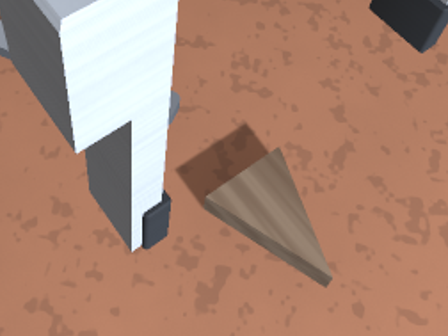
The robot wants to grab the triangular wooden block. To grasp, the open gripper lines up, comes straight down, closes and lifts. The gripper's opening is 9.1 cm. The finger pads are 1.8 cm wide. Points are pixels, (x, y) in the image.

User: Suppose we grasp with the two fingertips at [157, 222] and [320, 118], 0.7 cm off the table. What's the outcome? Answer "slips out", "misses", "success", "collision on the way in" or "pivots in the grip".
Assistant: success
